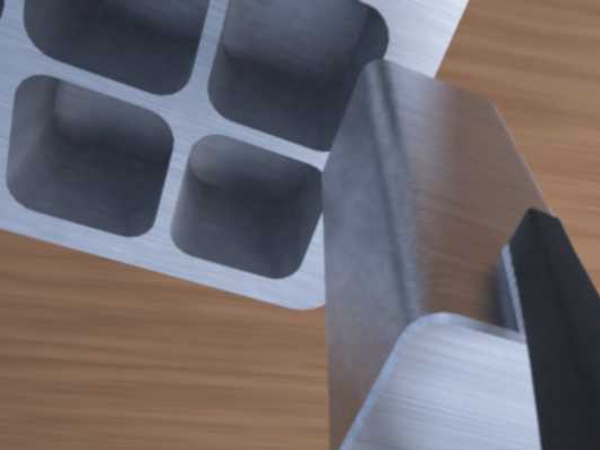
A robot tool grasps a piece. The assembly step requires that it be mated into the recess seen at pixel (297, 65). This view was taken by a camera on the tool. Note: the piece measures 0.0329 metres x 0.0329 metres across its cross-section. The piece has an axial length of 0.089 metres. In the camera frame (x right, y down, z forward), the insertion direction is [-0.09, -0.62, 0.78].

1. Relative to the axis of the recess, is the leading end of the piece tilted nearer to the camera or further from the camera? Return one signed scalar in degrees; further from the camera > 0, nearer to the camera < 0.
-0.9
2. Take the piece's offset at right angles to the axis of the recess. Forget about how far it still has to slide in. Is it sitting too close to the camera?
No
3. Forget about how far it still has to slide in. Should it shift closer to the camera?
Yes
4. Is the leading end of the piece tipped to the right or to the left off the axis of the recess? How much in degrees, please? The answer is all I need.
0.9° right
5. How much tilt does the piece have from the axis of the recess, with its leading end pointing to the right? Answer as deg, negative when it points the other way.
+0.9
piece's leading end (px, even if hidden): [408, 147]
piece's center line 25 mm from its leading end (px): [421, 200]
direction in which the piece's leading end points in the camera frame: [-0.07, -0.63, 0.77]
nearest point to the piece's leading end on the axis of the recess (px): [296, 117]
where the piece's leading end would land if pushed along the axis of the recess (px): [392, 93]
